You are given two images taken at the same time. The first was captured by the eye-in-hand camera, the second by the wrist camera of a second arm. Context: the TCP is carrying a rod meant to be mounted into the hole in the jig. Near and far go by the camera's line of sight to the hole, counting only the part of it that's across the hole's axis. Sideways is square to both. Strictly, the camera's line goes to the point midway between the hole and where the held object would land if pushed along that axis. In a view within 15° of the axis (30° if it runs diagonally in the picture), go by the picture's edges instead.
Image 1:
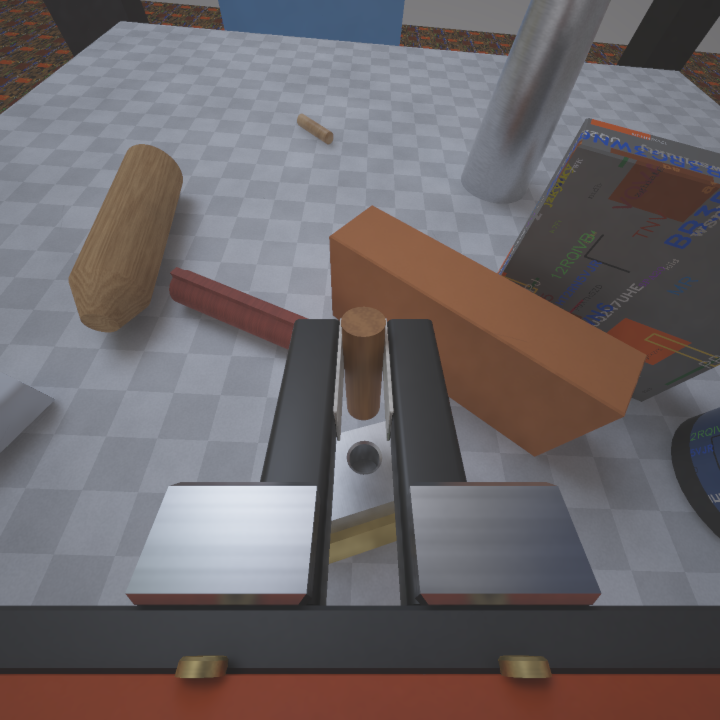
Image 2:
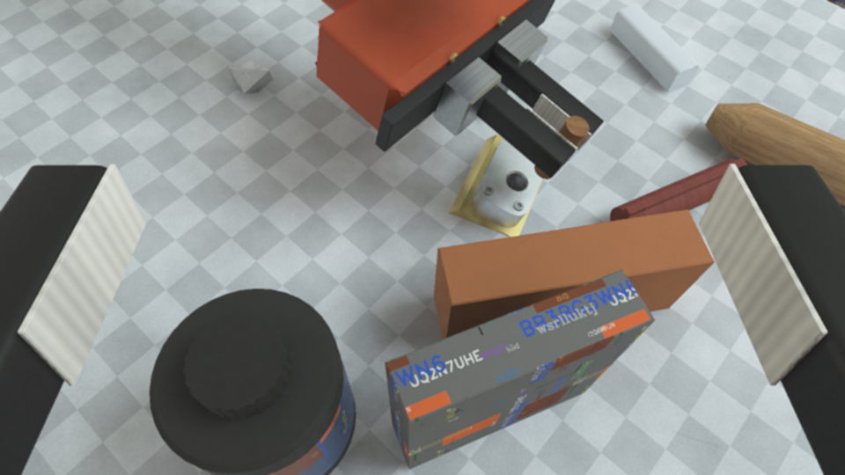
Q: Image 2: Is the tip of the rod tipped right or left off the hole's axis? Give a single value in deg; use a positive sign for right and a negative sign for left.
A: 0
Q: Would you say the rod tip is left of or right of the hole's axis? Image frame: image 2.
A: right
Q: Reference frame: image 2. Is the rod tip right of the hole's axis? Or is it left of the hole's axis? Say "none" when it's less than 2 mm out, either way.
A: right
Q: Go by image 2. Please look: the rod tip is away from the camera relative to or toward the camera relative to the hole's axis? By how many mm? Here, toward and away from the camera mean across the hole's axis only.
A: 0.6 mm toward
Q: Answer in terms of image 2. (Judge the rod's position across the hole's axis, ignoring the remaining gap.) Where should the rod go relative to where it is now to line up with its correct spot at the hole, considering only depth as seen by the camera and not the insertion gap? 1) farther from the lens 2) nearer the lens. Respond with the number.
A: 1
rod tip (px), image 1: [363, 405]
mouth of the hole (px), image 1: [364, 457]
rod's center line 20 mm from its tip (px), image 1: [363, 364]
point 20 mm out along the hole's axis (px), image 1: [364, 428]
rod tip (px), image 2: [544, 169]
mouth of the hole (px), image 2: [517, 181]
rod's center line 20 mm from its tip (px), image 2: [562, 146]
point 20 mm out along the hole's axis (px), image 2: [531, 159]
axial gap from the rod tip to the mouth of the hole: 20.1 mm
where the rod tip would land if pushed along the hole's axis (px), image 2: [529, 190]
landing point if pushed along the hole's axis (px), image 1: [363, 436]
